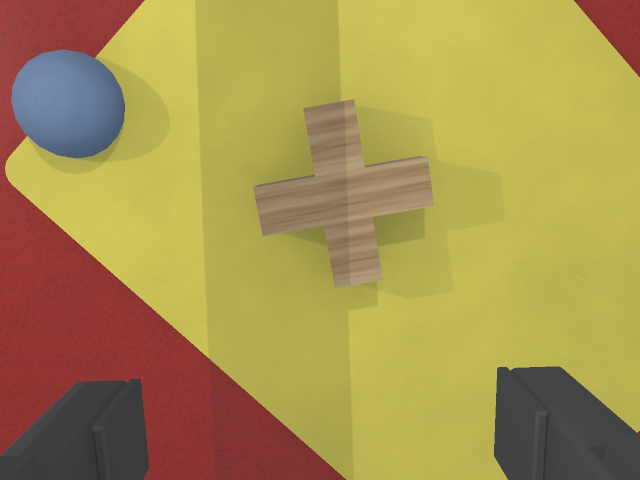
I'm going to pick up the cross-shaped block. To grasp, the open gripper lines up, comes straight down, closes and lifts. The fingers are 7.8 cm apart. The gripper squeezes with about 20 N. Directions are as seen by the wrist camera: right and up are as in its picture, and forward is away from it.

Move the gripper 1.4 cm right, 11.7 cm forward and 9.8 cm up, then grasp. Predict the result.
It's held firmly, and lifts cleanly.

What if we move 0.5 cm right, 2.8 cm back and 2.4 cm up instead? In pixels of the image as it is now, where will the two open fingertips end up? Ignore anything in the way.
[117, 342] and [587, 328]

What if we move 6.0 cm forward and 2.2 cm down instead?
[208, 419] and [432, 412]
